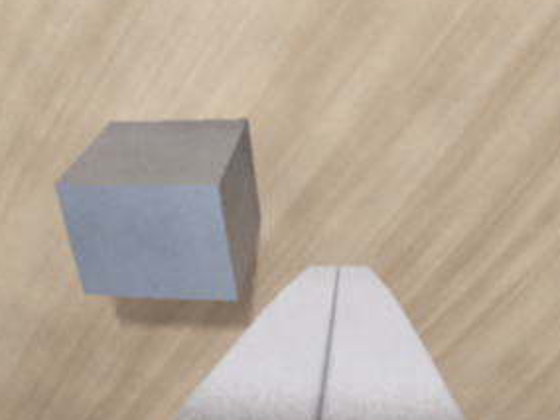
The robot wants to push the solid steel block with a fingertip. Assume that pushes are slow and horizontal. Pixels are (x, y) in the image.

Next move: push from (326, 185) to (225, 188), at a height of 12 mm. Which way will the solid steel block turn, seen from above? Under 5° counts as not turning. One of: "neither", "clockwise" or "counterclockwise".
neither
